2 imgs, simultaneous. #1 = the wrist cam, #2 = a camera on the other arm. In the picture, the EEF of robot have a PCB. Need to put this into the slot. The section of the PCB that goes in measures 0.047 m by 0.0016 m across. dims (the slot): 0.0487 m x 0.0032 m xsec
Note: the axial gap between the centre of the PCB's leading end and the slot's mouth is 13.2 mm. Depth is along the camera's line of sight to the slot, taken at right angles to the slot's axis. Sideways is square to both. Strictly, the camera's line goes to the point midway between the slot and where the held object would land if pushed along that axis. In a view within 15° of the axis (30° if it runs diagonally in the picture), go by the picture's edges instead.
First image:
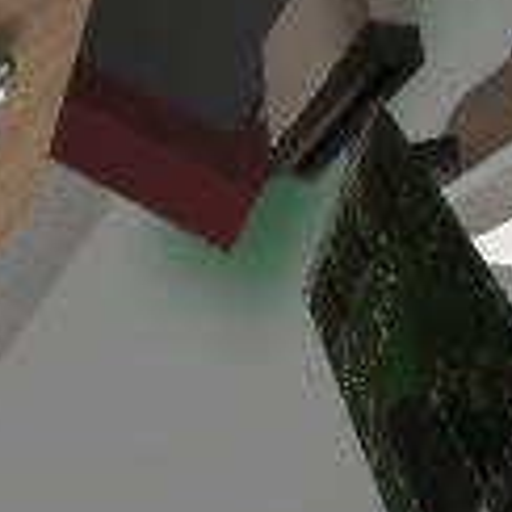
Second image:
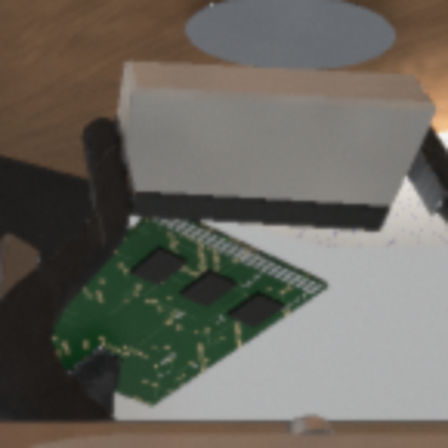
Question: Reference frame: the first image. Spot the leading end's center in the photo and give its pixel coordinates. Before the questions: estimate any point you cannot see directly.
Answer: [338, 200]

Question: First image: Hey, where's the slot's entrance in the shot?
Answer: [339, 128]

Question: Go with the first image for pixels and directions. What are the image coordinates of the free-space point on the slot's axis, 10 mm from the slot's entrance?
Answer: [345, 176]

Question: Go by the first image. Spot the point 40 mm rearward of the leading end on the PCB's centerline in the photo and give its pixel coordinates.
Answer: [416, 362]

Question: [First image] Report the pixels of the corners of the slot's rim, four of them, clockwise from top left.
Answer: [384, 66], [403, 68], [303, 177], [288, 175]

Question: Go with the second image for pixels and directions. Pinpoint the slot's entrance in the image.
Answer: [239, 204]

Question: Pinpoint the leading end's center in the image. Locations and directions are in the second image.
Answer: [247, 245]

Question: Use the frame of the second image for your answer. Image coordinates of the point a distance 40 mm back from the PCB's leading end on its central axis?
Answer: [134, 331]

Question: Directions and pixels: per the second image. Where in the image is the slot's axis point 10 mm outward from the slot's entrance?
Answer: [230, 234]

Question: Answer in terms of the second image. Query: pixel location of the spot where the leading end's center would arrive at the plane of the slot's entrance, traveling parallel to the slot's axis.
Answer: [259, 206]

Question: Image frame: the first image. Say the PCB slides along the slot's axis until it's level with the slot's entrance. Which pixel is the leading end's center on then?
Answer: [331, 137]

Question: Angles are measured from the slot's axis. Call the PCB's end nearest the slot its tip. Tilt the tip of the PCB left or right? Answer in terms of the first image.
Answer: Right

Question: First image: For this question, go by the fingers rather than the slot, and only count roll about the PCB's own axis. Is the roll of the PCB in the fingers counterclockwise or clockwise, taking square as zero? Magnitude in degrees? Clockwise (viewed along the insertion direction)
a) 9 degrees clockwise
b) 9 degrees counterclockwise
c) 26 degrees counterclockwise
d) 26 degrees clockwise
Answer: a

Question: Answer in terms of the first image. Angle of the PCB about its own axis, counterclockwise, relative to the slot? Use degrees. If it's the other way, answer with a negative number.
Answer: -1

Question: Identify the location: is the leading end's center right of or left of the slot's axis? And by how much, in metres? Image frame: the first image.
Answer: left, 0.0016 m

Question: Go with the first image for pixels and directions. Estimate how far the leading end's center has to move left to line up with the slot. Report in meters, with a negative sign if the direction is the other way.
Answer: -0.0016

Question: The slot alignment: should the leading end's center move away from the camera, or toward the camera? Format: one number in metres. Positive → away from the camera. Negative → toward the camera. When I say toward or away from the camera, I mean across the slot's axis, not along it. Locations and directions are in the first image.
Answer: -0.0038

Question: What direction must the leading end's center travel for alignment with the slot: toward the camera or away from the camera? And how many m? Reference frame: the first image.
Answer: toward, 0.0038 m

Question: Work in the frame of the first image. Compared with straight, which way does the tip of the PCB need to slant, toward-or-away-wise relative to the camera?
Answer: Toward the camera

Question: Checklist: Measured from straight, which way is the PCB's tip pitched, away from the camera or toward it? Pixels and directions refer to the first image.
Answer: The tip is pitched 28° away from the camera.

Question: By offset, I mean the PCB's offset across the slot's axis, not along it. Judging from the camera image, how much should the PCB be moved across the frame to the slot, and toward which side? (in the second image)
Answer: 3.7 mm toward the left

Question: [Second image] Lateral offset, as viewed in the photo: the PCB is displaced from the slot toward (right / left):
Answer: Right
